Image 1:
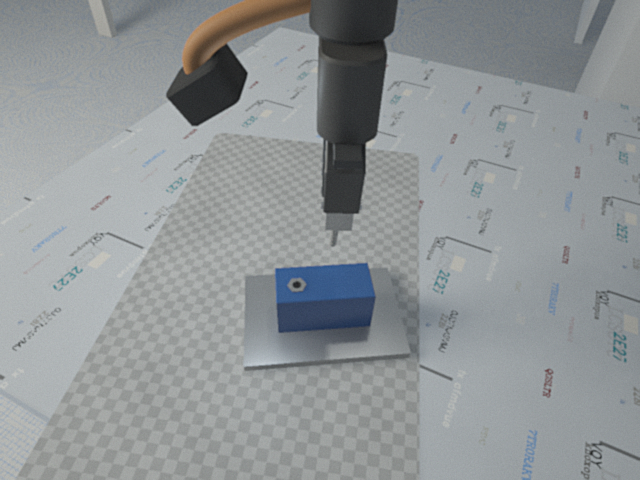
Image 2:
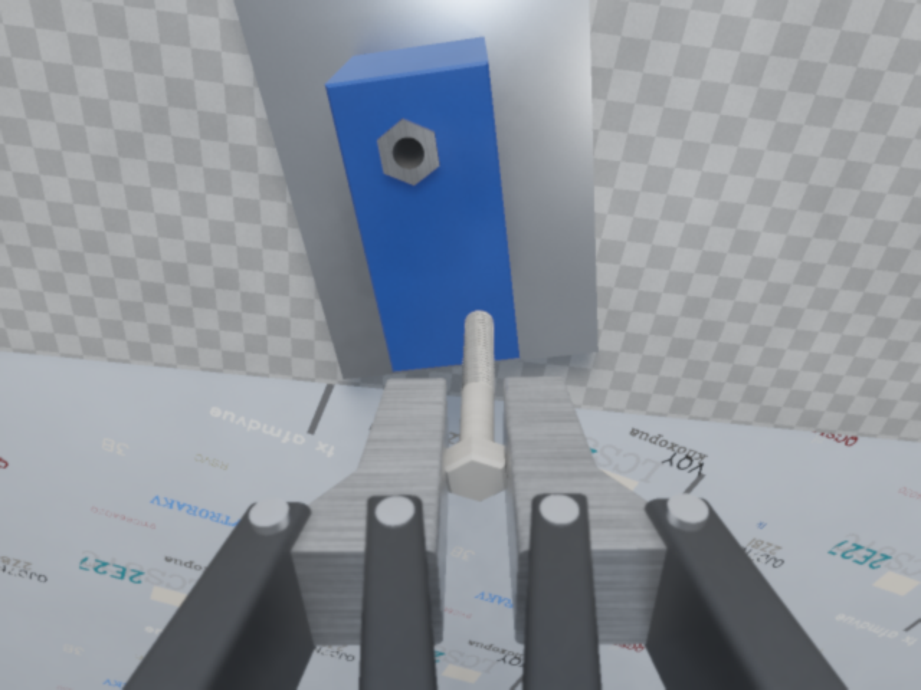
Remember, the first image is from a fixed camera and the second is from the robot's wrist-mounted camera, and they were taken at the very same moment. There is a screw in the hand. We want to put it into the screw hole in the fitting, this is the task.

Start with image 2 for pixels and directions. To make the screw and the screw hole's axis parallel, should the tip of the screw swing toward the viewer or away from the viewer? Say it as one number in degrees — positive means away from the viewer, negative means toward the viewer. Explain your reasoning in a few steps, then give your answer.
If it were straight, the screw would be seen about 30° from end-on
It's seen about 34° from end-on
Its tail end leans 34 - 30 = 4° away from the viewer, so its tip points toward the viewer
So: 4
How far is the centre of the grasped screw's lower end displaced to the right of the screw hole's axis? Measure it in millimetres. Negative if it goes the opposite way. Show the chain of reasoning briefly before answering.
Tip at [479, 322], screw hole at [408, 153]
Gap along the axis ≈ 30.7 mm
Pushed straight in, it lands at [477, 259]
Its miss has a component of 77.7 px to the right
Scale that way ≈ 4.23 px/mm
Offset = 77.7 / 4.23 = 18.4 mm
So: 18.4
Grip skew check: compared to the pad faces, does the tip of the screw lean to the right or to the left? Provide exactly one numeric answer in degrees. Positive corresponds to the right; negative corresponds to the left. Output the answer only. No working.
1
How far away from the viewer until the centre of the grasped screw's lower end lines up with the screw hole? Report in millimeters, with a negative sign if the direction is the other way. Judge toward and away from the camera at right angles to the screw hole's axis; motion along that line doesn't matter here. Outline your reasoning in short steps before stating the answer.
Image 2: tip at [479, 322], screw hole at [408, 153]
Image 1: tip at [332, 244], screw hole at [296, 284]
Let g be the gap along the axis, d the offset away from image 2's camera, and s the offset to the right in image 2
s ≈ 18.4 mm
In image 2 it looks 27.8 mm out along the axis: 0.28 g + 0.94 d - 0.21 s = 27.8
In image 1 it looks 29.9 mm out along the axis: 0.63 g - 0.14 d + 0.76 s = 29.9
Solving: g = 30.7 mm, d = 24.5 mm
So: -24.5
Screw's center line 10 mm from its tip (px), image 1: [333, 235]
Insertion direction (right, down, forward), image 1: [-0.03, 0.71, 0.70]
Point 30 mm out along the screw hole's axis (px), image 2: [395, 198]
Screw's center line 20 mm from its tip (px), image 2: [477, 383]
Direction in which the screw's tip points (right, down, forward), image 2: [0.03, -0.59, 0.81]
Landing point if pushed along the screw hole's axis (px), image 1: [330, 270]
